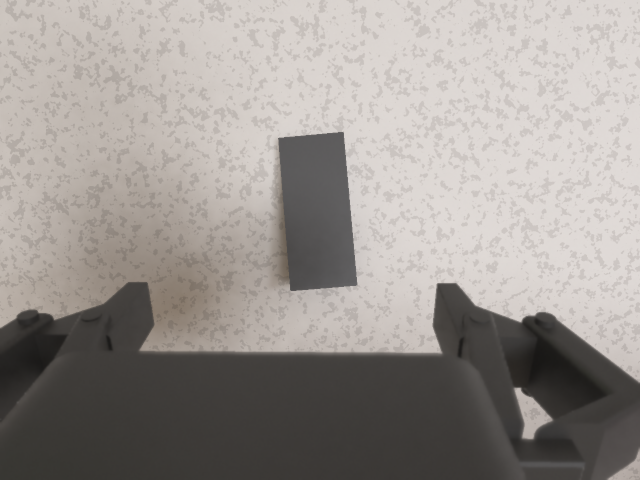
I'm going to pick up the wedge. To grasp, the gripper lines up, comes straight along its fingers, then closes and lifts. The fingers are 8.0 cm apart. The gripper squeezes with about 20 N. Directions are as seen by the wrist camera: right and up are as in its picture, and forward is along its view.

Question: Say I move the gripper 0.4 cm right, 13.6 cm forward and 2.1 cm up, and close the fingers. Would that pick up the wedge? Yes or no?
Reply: Yes

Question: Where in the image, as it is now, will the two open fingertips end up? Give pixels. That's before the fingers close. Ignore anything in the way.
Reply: [241, 234] and [384, 235]

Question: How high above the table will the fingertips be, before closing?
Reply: 0.8 cm

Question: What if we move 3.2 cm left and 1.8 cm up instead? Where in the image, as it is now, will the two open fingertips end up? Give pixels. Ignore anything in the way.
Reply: [39, 240] and [321, 241]

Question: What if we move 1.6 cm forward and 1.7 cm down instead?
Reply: [168, 350] and [422, 351]
